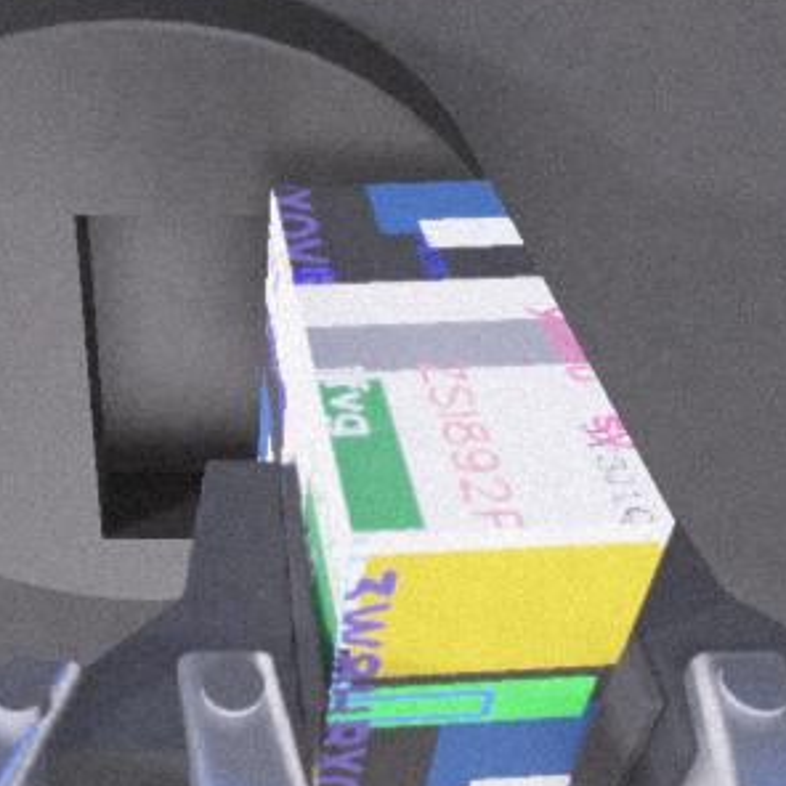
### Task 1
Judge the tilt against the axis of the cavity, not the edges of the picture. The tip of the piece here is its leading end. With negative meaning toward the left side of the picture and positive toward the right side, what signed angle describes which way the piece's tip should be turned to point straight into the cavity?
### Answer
+3.6°
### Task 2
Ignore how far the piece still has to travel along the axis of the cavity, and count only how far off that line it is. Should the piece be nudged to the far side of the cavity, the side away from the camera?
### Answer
Yes
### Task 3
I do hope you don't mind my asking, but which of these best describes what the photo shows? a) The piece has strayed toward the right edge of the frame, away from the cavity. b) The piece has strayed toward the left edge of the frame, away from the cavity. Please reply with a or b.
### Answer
a
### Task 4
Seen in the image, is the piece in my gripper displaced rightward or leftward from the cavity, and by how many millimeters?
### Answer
Rightward, 20.1 mm
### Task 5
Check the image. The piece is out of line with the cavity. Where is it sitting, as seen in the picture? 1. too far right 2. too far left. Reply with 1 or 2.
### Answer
1
